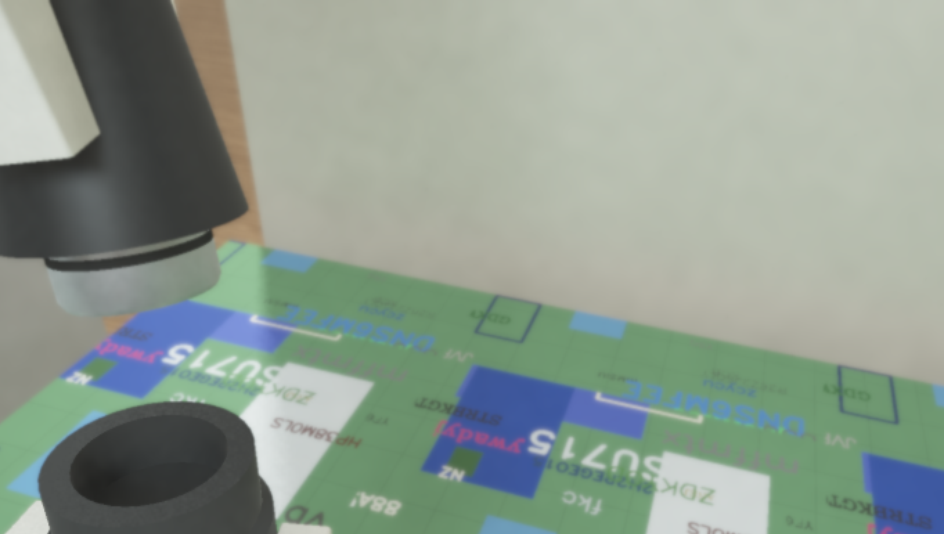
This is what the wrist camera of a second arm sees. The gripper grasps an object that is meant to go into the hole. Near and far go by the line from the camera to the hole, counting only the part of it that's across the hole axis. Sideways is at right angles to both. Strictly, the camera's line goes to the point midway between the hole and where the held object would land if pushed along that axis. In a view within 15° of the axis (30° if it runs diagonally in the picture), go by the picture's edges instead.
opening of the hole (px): (151, 457)
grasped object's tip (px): (144, 291)
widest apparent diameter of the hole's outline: 161 px
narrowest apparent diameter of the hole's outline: 86 px
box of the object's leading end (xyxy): [64, 270, 218, 317]
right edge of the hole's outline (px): (227, 440)
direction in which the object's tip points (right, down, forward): [0.08, 0.93, 0.37]
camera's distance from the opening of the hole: 11.4 cm
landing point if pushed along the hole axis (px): (170, 432)
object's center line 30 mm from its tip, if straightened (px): (95, 31)
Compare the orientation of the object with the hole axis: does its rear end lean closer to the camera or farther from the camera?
farther
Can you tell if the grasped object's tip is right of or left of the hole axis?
right
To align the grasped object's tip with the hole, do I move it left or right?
left
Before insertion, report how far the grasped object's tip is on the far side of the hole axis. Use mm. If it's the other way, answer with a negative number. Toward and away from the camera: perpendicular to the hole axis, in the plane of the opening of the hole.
4.5
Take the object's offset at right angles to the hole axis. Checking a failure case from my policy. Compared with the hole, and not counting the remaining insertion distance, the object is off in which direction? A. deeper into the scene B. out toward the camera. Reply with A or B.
A
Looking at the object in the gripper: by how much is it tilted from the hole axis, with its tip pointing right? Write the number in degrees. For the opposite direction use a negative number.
4
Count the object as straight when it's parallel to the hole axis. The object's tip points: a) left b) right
b
